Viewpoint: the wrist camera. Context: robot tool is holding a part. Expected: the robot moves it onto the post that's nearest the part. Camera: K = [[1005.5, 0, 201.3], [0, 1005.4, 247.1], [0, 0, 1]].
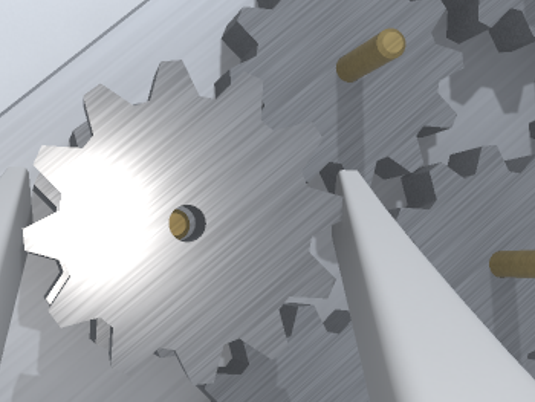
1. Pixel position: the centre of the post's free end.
(174, 224)

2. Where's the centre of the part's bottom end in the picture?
(178, 223)

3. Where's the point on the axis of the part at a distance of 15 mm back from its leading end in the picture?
(186, 223)

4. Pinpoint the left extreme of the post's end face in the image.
(163, 224)

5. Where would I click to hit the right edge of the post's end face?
(185, 224)

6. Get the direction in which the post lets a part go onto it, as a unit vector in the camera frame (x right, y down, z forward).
[-0.19, 0.02, 0.98]

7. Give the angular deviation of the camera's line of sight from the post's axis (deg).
10°

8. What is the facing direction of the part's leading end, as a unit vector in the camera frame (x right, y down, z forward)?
[-0.11, -0.03, 0.99]

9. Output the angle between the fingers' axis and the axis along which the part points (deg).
32°

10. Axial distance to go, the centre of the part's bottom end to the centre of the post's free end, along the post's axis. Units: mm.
Unclear from nearly end-on: about 0 to 18 mm. A side view would help.

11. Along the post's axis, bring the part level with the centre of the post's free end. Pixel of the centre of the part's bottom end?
(175, 223)

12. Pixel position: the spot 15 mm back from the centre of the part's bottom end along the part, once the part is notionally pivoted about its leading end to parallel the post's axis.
(193, 218)

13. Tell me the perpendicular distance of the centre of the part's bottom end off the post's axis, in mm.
0.1 mm
